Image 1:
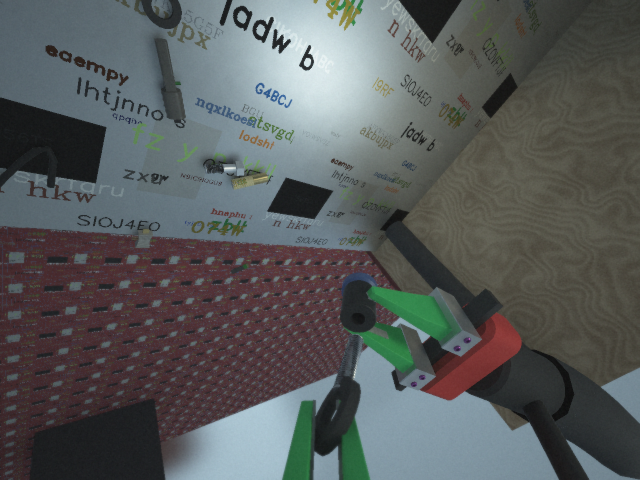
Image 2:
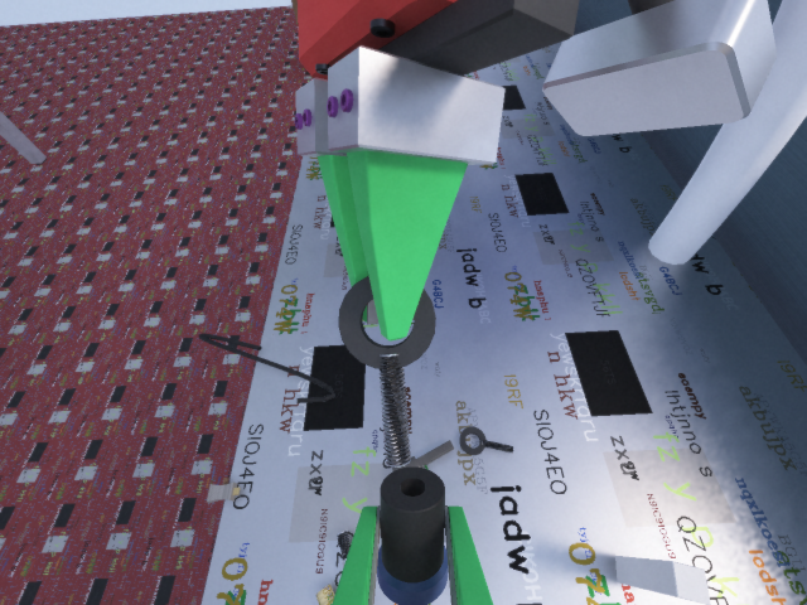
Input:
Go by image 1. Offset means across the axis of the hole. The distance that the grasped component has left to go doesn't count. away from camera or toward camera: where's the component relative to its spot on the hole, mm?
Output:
away from camera, 5.0 mm

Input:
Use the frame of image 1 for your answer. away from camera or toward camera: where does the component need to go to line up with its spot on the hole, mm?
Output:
toward camera, 5.0 mm

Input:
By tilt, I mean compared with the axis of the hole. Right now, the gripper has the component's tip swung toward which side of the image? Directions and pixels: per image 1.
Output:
Right

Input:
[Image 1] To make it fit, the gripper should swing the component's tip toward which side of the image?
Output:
Left
